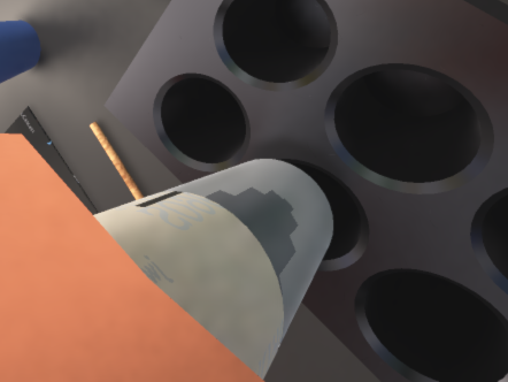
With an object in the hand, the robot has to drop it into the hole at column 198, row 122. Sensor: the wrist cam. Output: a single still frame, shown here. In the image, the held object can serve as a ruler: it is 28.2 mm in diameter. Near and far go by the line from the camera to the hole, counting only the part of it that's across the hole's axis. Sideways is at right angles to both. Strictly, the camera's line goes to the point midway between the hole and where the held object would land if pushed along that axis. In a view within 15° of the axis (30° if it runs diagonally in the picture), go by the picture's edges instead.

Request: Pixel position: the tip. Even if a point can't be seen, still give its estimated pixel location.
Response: (273, 211)
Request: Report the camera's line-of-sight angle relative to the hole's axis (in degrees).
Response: 31.0
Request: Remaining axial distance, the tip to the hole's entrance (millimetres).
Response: 11.6 mm
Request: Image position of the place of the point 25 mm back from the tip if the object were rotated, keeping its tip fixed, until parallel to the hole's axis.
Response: (242, 260)
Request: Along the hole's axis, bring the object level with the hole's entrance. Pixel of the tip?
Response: (285, 193)
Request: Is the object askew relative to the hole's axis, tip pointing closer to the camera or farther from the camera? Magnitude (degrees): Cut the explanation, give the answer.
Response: 15.7° farther
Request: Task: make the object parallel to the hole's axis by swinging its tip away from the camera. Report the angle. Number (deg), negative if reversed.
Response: -15.7
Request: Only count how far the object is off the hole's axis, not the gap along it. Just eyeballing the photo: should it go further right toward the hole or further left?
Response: It should go further left.
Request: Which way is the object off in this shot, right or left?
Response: It's off to the right.
